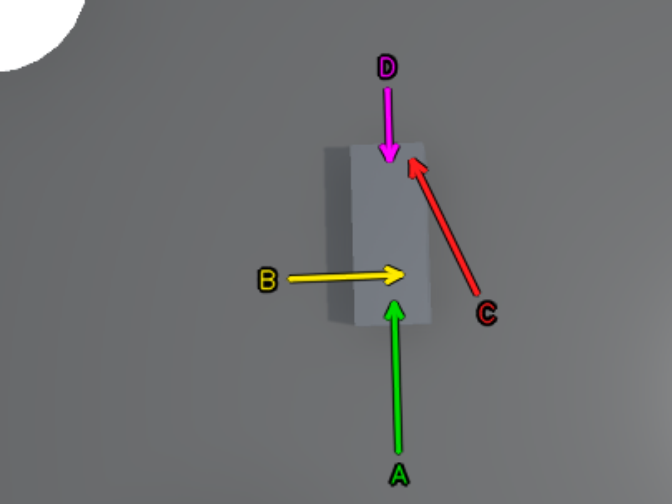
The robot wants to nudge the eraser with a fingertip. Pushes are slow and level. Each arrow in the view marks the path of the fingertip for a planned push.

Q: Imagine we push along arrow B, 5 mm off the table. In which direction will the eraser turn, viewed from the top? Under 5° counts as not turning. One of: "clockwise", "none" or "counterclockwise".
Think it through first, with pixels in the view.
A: The push goes from (290, 278) to (400, 274).
In the view, it goes mostly right.
The center of mass is at (391, 236).
The push's line passes below the center of mass.
Pushing right, below the center of mass, turns it counterclockwise.
Answer: counterclockwise
